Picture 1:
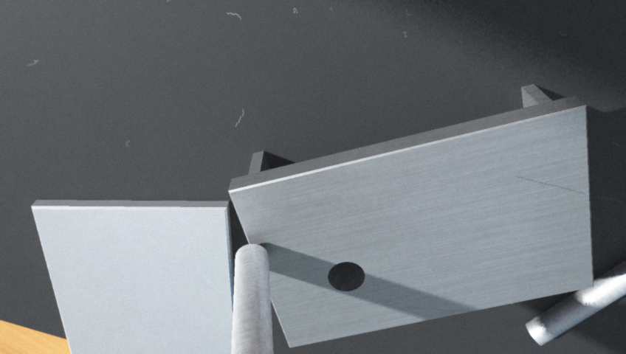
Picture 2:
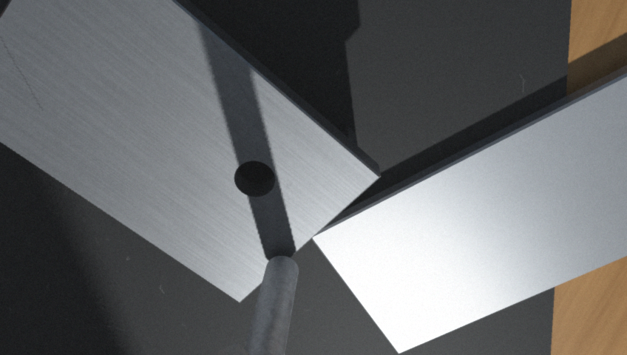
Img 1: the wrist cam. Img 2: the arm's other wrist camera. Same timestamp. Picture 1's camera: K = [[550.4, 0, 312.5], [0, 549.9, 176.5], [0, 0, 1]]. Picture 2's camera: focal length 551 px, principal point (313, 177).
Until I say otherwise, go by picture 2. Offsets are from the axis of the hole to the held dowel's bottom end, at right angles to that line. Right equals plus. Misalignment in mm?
8.8 mm
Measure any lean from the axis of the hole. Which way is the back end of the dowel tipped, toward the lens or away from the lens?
Toward the lens
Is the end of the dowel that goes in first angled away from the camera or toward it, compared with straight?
away
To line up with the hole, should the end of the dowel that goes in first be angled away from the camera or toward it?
toward
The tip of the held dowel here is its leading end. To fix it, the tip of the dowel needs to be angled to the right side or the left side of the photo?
It needs to be angled to the left side.
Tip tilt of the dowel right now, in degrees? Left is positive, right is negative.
-4°
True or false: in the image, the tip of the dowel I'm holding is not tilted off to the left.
True
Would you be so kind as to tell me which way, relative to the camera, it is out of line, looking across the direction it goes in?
Away from the camera
